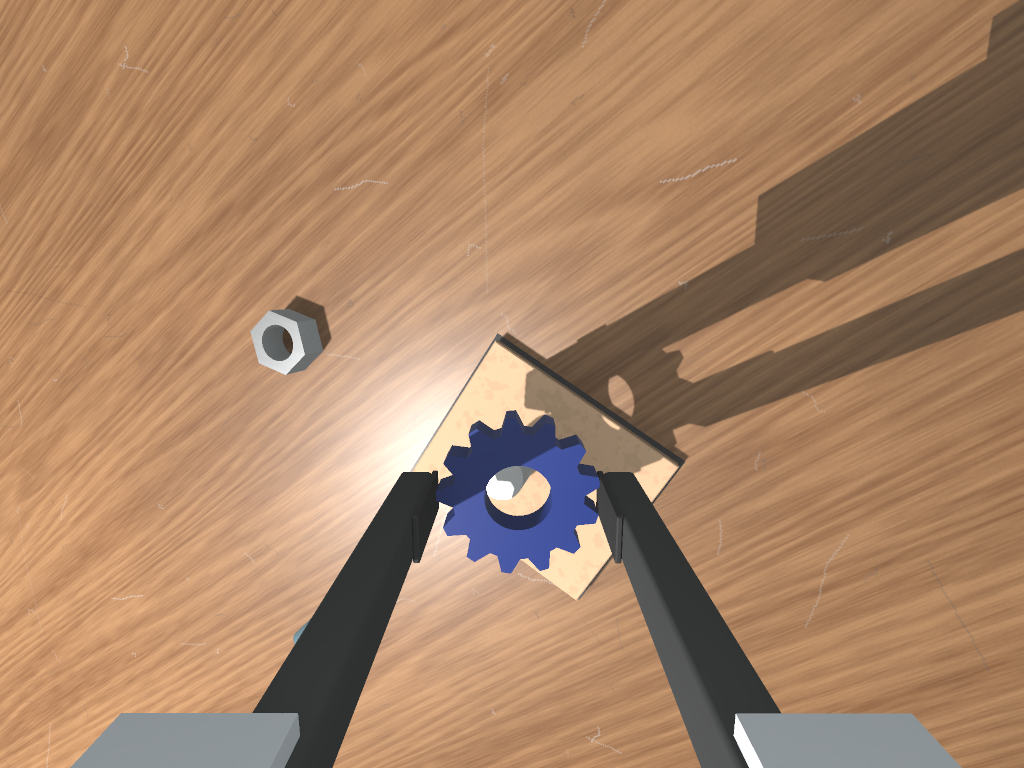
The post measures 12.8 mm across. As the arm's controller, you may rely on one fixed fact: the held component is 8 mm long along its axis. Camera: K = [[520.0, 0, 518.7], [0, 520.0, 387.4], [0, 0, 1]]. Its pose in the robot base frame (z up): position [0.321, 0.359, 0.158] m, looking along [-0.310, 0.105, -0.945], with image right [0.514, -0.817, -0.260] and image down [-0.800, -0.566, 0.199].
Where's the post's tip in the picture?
(500, 478)
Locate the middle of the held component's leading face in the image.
(518, 485)
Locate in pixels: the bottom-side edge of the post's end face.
(500, 500)
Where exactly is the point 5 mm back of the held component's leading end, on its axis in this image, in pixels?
(518, 493)
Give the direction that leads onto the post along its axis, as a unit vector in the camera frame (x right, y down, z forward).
[0.20, -0.11, 0.97]
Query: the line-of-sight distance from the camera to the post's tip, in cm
14.9 cm
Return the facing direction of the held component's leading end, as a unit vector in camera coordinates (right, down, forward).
[0.00, -0.19, 0.98]
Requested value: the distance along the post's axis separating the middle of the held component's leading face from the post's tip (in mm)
11.3
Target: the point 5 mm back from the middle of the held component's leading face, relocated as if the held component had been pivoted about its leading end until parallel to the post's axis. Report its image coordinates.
(514, 491)
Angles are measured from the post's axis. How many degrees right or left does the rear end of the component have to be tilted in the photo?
11.8° left.
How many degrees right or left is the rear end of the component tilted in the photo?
11.8° right.
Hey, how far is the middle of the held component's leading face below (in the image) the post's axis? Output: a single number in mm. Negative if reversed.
-1.7
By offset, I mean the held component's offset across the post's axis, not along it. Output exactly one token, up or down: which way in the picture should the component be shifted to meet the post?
down
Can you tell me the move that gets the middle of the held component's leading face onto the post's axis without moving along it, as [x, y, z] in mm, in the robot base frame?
[-5.5, 5.2, 0.6]
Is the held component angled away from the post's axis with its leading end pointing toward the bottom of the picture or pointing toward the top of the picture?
up
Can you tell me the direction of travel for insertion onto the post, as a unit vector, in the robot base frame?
[-0.11, 0.00, -0.99]
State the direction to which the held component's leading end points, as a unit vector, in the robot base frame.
[-0.15, 0.21, -0.97]
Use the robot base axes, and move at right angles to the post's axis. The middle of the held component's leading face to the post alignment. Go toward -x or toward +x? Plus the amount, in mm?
5.5 mm -x
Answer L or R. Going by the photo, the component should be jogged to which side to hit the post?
L
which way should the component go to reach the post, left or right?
left
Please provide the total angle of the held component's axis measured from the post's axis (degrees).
12.6
